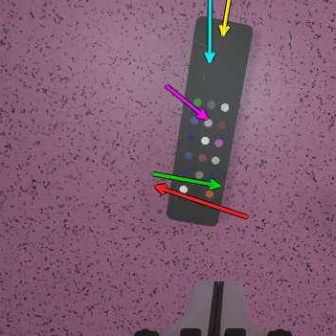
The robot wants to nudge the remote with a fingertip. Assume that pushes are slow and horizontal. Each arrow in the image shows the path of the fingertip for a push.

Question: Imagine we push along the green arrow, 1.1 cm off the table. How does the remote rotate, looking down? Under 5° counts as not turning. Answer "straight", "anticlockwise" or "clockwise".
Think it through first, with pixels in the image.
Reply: The push goes from [154, 174] to [218, 185].
In the image, it goes mostly right.
The center of mass is at [208, 125].
The push's line passes below the center of mass.
Pushing right, below the center of mass, turns it counterclockwise.
Answer: anticlockwise
